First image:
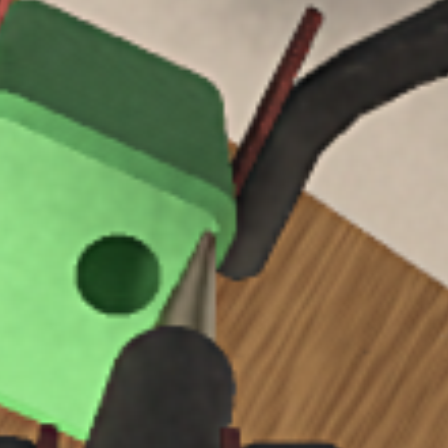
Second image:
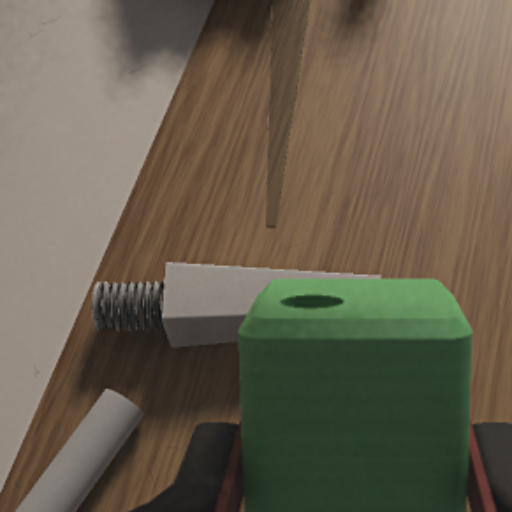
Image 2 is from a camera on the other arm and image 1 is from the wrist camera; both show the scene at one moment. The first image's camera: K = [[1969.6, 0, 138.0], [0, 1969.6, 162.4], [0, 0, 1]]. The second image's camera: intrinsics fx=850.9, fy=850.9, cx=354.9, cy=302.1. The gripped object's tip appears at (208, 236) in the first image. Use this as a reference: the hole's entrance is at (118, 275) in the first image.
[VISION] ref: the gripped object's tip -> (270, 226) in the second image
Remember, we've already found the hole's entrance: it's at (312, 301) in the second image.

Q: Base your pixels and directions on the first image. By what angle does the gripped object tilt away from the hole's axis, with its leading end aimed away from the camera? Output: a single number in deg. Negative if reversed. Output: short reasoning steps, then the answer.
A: If it were straight, the gripped object would be seen about 19° from end-on
It's seen about 14° from end-on
Its tail end leans 19 - 14 = 5° nearer to the camera, so its leading end points further from the camera
Answer: 5

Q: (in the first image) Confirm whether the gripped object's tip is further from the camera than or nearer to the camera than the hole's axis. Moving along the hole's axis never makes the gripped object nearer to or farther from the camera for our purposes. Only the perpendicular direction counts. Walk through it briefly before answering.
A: The first image: leading end at (208, 236), hole at (118, 275)
The second image: leading end at (270, 226), hole at (312, 301)
Let g be the gap along the axis, d the offset away from the first image's camera, and s the offset to the right in the first image
s ≈ 9.4 mm
In the first image it looks -4.4 mm out along the axis: 0.34 g + 0.94 d - 0.06 s = -4.4
In the second image it looks 9.7 mm out along the axis: 0.98 g + 0.19 d - 0.08 s = 9.7
Solving: g = 12.3 mm, d = -8.5 mm
Answer: nearer

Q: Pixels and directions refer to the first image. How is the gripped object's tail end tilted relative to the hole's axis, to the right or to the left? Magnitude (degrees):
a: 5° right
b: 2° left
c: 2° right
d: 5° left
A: d
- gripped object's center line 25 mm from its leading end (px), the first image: (192, 302)
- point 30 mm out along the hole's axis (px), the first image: (112, 386)
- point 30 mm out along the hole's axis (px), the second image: (309, 89)
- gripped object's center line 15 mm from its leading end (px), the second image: (281, 108)
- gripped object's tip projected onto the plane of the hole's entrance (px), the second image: (272, 320)
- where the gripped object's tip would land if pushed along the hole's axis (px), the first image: (205, 198)

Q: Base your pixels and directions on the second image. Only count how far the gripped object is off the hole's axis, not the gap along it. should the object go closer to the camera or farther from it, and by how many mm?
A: farther from the camera, 11.5 mm

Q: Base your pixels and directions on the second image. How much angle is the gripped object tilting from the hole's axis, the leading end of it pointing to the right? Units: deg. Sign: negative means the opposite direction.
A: -6

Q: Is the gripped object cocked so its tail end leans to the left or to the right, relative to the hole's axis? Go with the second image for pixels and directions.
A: right
